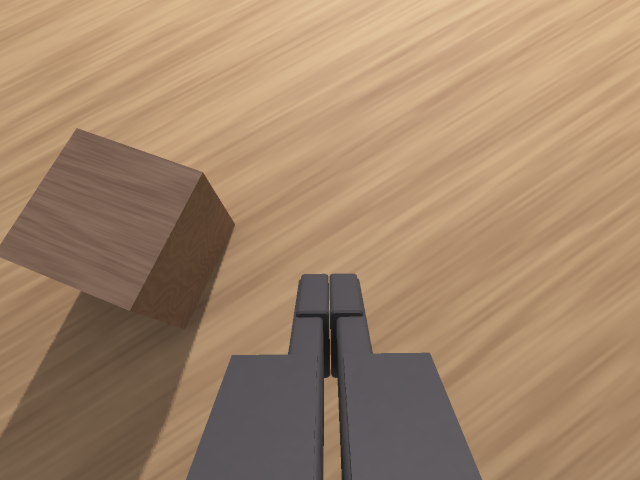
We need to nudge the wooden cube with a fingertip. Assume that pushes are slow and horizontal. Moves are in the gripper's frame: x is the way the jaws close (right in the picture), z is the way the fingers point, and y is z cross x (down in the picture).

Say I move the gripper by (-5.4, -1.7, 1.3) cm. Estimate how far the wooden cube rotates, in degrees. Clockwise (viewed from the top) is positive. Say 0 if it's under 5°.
0
